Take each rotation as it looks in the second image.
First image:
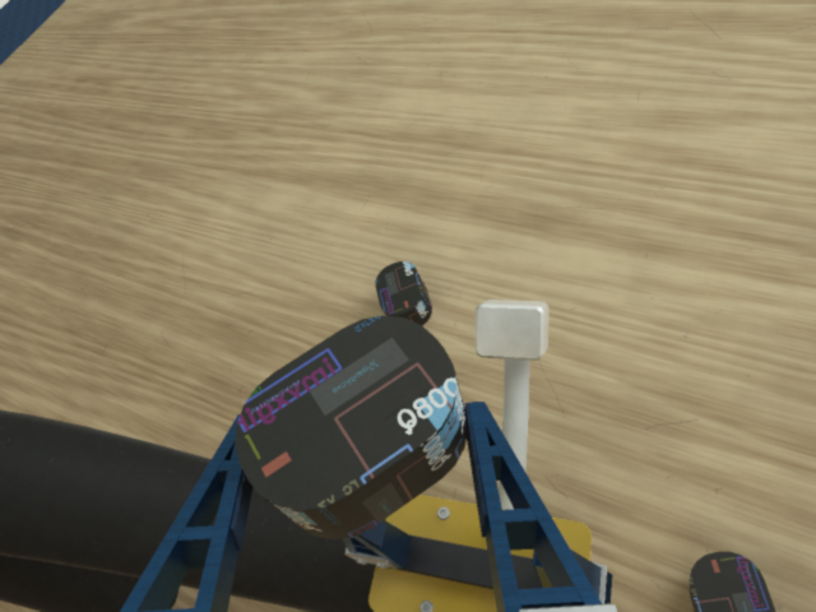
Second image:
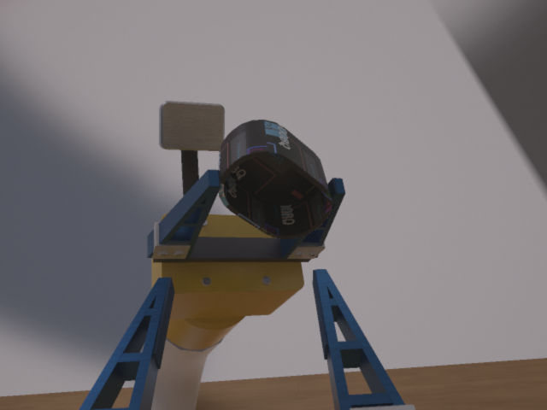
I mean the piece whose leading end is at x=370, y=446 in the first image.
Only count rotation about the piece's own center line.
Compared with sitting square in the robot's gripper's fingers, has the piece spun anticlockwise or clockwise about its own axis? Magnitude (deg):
30° clockwise
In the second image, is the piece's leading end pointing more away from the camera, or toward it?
Toward
